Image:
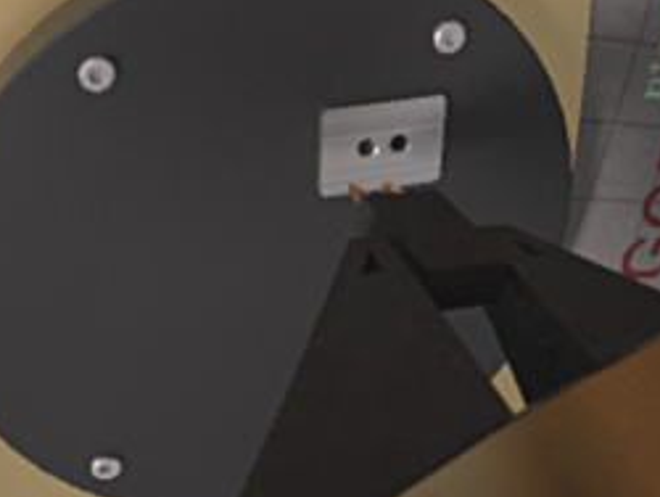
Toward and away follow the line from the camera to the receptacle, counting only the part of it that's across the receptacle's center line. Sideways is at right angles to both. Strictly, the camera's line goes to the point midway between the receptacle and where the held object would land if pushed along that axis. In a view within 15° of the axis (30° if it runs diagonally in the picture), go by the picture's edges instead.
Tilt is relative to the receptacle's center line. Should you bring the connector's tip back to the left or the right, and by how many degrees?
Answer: The right, 4°
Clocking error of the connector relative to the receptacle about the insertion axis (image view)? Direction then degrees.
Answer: CW 6 deg
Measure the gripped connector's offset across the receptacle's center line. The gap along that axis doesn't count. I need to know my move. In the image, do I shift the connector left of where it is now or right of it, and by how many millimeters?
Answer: Right of it, 4.7 mm
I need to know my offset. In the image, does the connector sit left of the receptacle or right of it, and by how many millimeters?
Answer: Left of it, 4.7 mm
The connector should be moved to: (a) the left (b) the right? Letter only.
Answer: b
